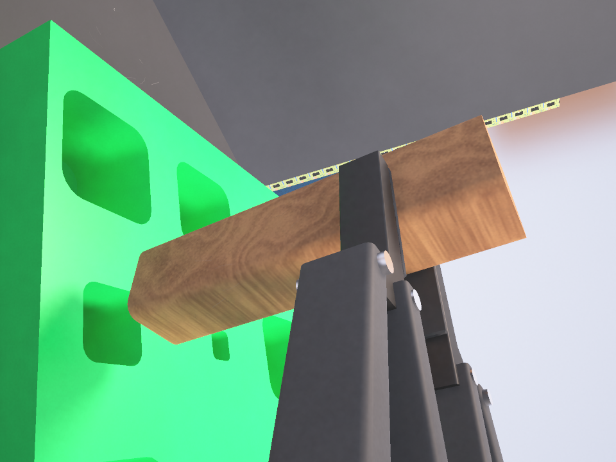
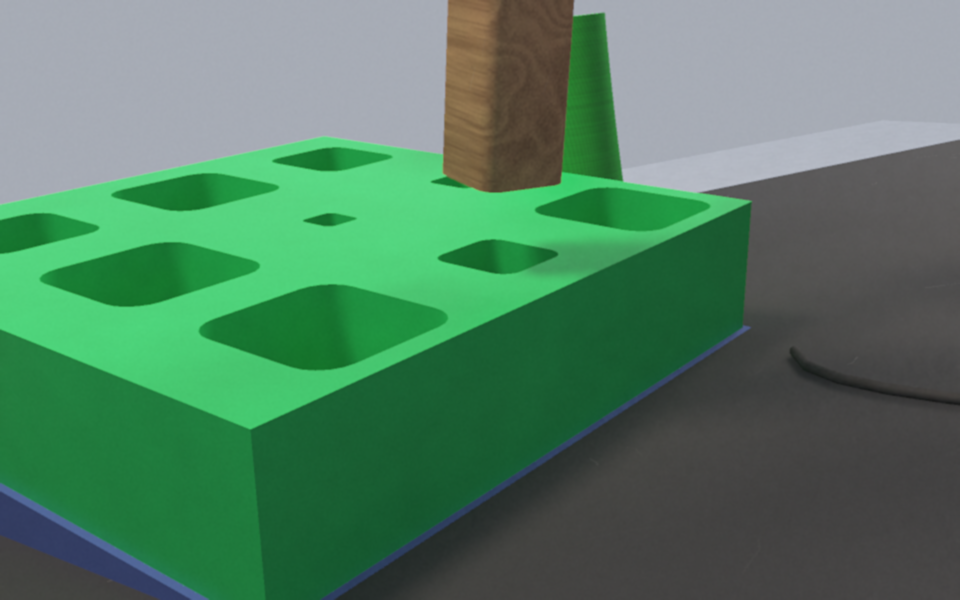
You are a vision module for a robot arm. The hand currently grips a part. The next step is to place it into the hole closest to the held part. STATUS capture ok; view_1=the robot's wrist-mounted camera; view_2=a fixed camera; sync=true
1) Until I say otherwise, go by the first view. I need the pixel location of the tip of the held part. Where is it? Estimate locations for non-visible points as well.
(161, 297)

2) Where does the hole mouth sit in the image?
(113, 324)

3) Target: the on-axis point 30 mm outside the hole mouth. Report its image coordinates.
(178, 303)

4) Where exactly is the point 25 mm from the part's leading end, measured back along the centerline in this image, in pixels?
(217, 277)

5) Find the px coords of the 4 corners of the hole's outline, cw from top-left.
(83, 278), (139, 294), (142, 367), (82, 361)

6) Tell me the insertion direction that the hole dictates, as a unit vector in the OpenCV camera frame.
[-0.90, 0.30, 0.32]

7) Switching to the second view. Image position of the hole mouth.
(498, 255)

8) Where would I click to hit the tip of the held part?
(501, 177)

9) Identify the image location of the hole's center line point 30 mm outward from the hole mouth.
(497, 159)

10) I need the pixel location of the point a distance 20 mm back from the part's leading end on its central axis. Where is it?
(504, 109)

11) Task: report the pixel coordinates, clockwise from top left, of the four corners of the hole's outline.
(428, 258), (489, 237), (566, 252), (507, 277)

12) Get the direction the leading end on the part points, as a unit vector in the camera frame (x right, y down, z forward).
[-0.04, 0.93, 0.36]

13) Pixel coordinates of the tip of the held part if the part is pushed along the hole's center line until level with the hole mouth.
(501, 260)

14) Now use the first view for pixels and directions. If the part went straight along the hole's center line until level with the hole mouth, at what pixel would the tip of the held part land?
(106, 315)

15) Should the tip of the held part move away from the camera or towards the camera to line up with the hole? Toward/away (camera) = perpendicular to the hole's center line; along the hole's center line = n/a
away

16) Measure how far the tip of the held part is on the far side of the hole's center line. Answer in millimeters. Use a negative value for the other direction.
-2.3

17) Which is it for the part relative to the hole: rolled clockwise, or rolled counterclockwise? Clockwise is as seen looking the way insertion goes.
clockwise

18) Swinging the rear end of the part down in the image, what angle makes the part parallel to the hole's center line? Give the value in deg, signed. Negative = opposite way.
+1

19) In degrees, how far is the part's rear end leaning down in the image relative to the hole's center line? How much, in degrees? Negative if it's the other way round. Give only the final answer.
-1

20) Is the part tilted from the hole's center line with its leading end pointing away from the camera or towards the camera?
away

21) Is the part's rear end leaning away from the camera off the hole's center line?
no
